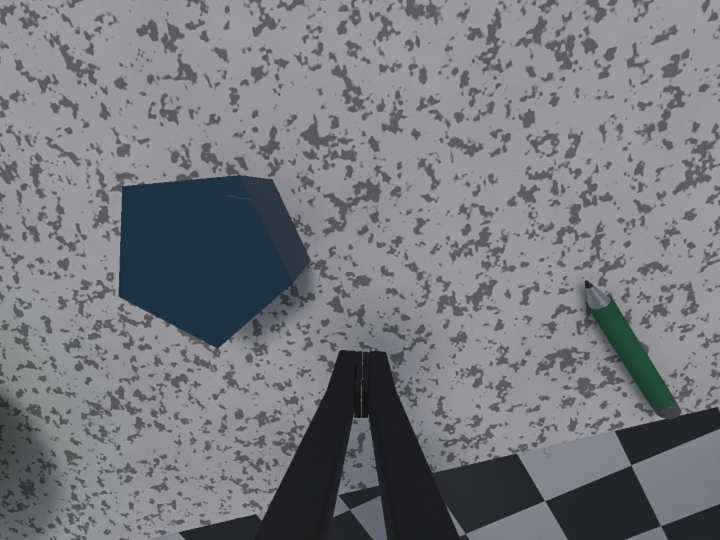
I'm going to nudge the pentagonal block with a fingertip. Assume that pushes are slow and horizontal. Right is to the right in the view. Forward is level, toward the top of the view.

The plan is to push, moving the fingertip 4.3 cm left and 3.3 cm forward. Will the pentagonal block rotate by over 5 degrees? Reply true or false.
false
